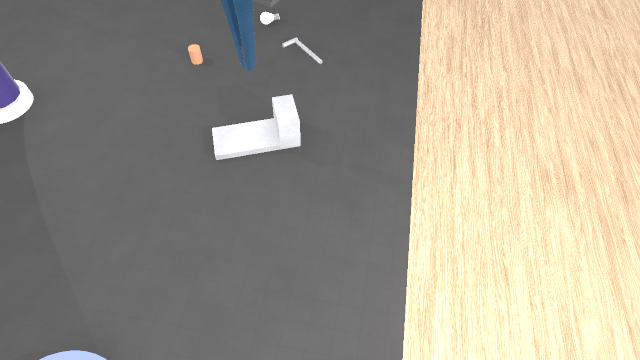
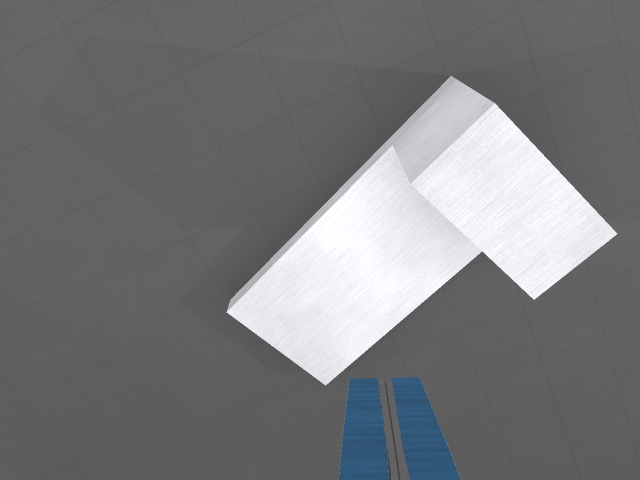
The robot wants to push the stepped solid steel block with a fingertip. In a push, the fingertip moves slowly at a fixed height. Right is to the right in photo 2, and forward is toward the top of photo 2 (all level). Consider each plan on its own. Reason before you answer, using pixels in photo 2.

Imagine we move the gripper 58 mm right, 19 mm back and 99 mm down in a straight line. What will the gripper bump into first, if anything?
Path of the gripper's tip: (383, 408) to (505, 265)
Height above the table: 126 mm to 27 mm
After 82 mm, a finger hits the stepped solid steel block at (507, 274).
Answer: The stepped solid steel block

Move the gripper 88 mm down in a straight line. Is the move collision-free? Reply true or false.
Path of the gripper's tip: (383, 408) to (358, 231)
Height above the table: 126 mm to 38 mm
Nothing is in the way.
Answer: true
